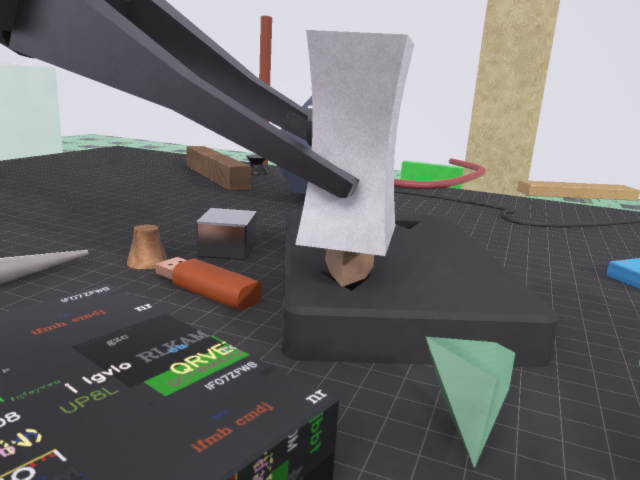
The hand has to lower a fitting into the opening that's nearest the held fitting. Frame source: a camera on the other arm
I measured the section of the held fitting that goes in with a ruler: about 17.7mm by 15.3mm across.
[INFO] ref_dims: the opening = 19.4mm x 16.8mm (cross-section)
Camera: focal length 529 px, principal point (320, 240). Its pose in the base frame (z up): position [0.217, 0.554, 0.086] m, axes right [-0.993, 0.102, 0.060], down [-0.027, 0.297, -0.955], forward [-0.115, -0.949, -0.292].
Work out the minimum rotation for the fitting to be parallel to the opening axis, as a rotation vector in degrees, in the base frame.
[0, 0, 0]

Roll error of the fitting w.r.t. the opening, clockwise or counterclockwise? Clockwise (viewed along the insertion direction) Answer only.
Clockwise

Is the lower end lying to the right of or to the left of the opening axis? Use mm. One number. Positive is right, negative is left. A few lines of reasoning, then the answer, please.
Lower end at (345, 279), opening at (348, 278)
Gap along the axis ≈ 0.2 mm
Pushed straight in, it lands at (345, 279)
Its miss has a component of 2.2 px left
Scale that way ≈ 2.79 px/mm
Offset = 2.2 / 2.79 = 0.8 mm
Answer: -0.8

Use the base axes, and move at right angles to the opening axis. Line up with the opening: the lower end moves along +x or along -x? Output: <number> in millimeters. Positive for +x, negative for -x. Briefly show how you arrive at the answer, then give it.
Move right ≈ 0.8 mm, along [-0.98, 0.18, 0.00]
Move to the far side ≈ 1.5 mm, along [-0.18, -0.98, 0.00]
x: 0.8 × -0.98 + 1.5 × -0.18 = -1.1 mm
Answer: -1.1

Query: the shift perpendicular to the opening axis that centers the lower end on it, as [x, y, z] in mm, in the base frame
[-1.0, -1.3, 0.0]
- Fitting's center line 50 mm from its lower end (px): (357, 137)
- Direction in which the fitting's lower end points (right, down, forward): [-0.06, 0.96, 0.29]
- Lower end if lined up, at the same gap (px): (348, 278)
